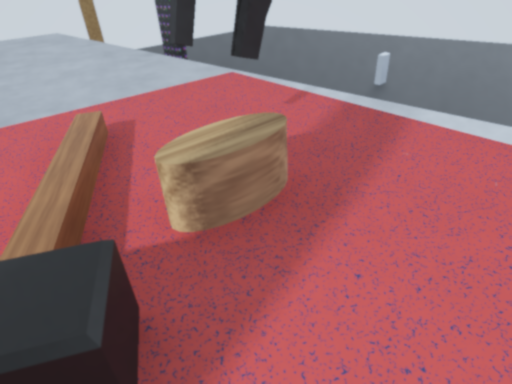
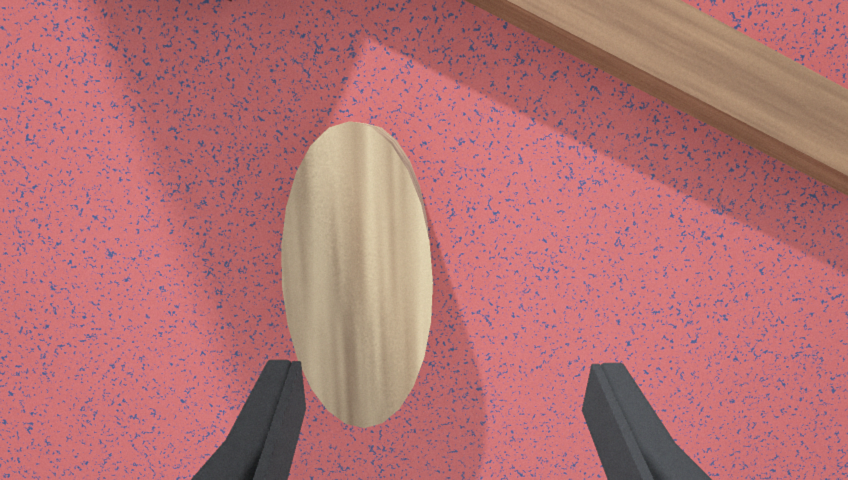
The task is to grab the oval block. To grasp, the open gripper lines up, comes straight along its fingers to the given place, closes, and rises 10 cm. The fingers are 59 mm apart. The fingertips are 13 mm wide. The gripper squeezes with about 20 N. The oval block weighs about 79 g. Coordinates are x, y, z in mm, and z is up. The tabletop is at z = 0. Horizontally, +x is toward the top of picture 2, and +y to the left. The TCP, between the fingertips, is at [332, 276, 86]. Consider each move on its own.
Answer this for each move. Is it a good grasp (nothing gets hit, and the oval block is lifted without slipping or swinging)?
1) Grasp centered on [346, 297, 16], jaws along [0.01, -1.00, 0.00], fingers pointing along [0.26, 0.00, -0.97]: Yes.
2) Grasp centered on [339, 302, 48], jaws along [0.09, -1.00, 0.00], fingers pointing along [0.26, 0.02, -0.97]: No.
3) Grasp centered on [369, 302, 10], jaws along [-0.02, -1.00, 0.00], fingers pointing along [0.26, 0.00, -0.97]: Yes.
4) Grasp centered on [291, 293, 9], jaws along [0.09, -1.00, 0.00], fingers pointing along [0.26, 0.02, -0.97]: No.
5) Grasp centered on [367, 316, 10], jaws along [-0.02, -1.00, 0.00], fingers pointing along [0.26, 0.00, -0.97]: No.
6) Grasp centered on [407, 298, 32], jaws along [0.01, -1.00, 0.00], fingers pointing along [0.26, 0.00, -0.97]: No.
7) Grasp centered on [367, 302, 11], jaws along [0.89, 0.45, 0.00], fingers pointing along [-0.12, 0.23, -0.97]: No.
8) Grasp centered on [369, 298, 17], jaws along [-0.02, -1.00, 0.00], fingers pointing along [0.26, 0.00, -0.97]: Yes.
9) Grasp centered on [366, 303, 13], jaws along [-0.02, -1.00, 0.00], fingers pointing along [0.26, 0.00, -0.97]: Yes.
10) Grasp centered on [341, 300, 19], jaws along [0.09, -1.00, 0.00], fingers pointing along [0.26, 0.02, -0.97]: Yes.
